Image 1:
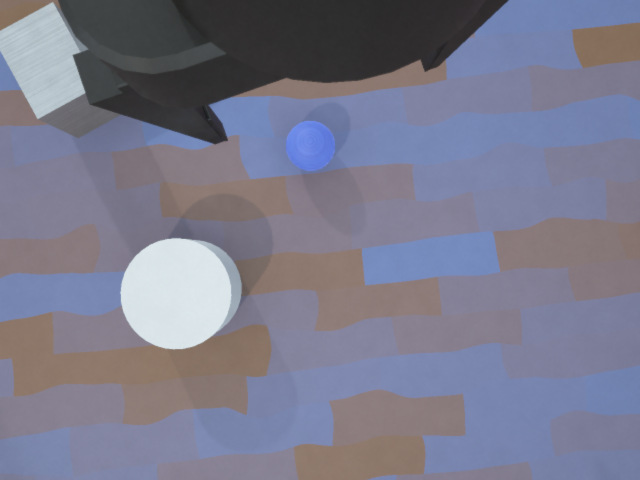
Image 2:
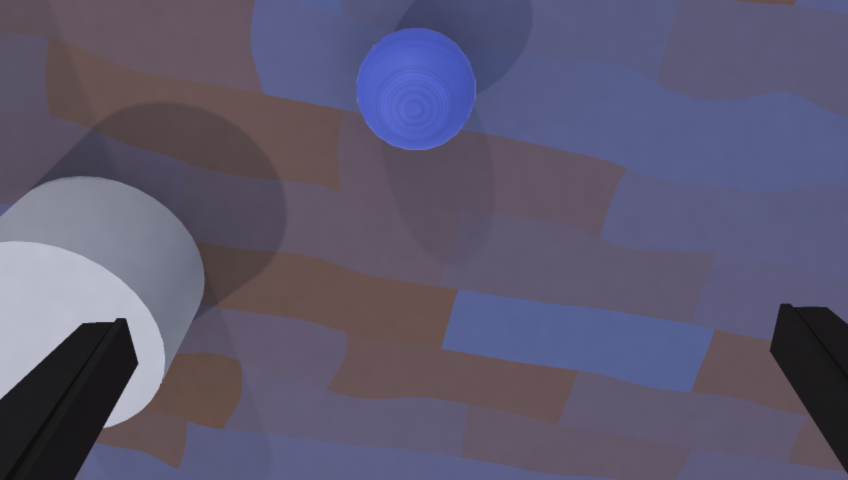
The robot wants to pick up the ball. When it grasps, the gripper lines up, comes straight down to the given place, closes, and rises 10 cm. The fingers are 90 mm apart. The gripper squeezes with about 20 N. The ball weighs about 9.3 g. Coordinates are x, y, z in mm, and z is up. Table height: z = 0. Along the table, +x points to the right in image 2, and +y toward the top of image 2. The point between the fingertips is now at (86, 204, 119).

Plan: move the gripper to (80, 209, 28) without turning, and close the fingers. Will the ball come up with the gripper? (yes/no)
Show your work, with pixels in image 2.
Open fingertips: (234, 102) and (603, 90)
Their height above the table: 28 mm
Way in: clear.
The fingers overlap it by 3 mm from their tips.
They meet a corner or a slope.
That's too steep for friction to hold.
Answer: no
